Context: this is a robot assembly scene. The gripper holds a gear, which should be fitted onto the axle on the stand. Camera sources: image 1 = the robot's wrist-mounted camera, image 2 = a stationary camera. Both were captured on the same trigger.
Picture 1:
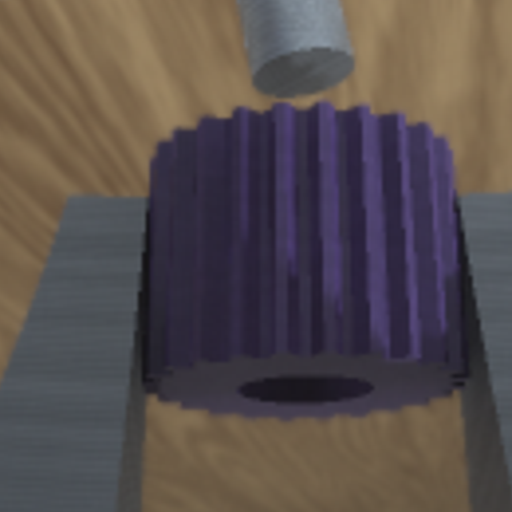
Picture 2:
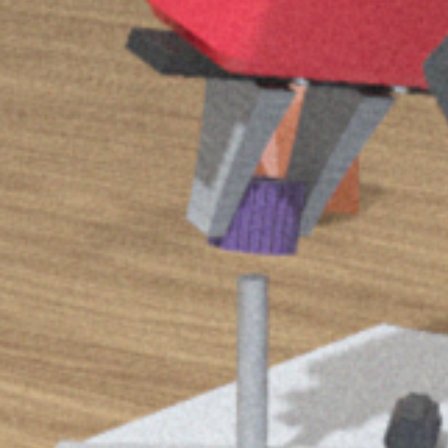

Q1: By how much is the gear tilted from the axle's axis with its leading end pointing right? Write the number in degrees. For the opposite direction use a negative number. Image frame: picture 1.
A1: 10
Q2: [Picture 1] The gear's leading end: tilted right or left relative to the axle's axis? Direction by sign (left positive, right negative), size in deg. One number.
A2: -10
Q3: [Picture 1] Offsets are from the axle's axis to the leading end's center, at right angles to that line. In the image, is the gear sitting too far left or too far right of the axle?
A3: Left
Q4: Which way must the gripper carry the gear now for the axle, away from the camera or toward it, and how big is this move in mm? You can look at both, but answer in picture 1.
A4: Toward the camera, 2.0 mm.
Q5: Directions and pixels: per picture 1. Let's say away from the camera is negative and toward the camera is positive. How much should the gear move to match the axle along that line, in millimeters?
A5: +2.0 mm
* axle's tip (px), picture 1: (303, 73)
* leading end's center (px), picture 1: (301, 164)
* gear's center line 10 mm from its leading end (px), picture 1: (304, 286)
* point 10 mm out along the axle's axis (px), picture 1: (328, 188)
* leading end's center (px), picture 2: (251, 248)
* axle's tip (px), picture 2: (253, 277)
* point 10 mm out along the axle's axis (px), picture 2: (253, 238)
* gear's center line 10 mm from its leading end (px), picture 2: (257, 209)
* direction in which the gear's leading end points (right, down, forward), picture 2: [-0.12, 0.99, -0.08]
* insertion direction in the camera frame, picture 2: [-0.01, 1.00, 0.05]
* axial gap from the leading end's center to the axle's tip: 6.8 mm
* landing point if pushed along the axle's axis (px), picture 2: (251, 274)
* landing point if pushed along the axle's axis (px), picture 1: (286, 88)
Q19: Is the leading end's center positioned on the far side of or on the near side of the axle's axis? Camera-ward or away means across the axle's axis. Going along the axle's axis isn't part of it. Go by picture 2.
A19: far side
